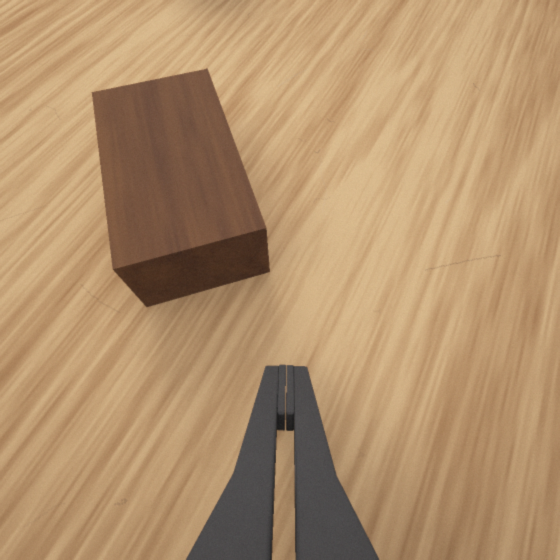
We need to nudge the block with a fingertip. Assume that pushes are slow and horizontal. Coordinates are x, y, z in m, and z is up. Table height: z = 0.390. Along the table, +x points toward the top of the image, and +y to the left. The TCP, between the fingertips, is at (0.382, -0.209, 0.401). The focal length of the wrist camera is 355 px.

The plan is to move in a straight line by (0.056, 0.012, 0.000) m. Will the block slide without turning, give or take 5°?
No
